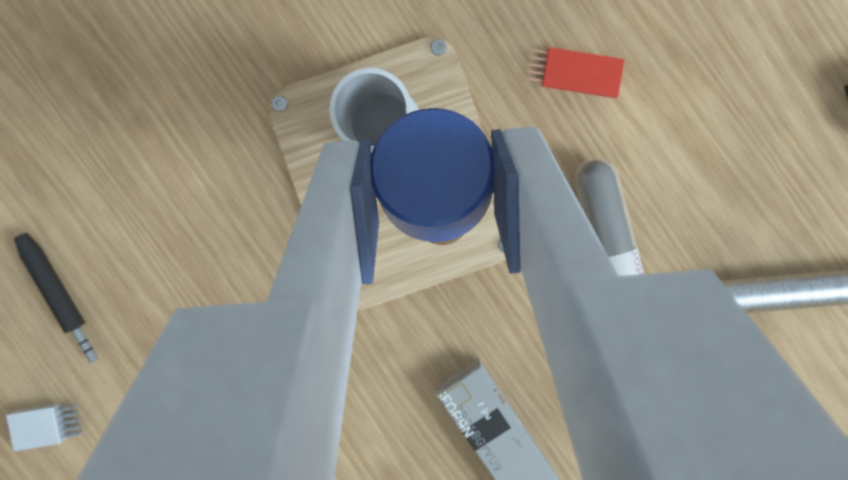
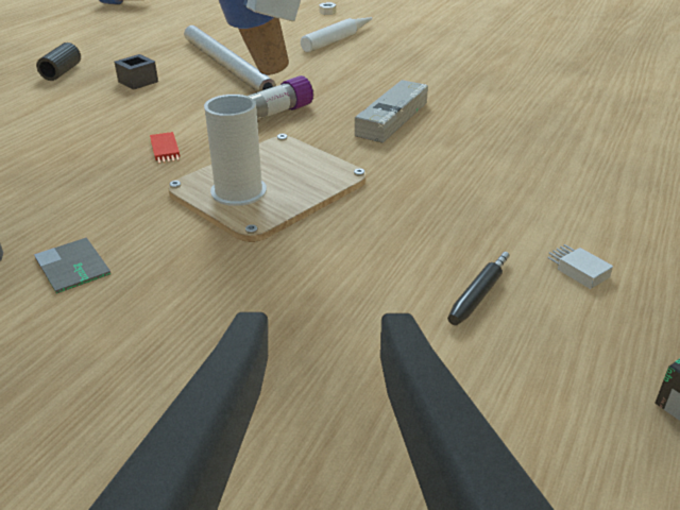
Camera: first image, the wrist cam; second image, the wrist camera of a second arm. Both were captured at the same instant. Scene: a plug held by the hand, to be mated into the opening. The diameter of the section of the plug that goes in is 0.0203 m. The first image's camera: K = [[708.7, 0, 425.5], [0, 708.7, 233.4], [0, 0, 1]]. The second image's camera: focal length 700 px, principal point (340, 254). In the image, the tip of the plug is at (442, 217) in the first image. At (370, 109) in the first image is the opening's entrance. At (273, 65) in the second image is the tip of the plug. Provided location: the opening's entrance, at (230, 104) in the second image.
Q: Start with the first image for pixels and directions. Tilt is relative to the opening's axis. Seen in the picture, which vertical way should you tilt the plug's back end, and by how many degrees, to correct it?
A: Down, 17°
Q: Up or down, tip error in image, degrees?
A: Down 17°
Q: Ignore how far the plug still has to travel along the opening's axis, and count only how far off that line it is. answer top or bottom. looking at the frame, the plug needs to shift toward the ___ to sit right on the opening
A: top
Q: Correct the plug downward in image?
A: No
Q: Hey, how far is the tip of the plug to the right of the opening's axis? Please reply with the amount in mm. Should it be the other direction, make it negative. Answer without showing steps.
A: 21
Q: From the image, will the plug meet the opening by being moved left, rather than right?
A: Yes
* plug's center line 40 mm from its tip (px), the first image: (432, 173)
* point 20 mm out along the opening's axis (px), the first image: (363, 100)
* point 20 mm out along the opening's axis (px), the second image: (225, 63)
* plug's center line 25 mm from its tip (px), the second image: (258, 21)
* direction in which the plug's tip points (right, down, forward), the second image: [0.24, 0.66, 0.71]
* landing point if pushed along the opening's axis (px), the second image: (274, 77)
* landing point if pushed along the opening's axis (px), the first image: (441, 216)
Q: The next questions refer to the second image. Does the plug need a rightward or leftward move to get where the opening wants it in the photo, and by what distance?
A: Leftward, 23 mm
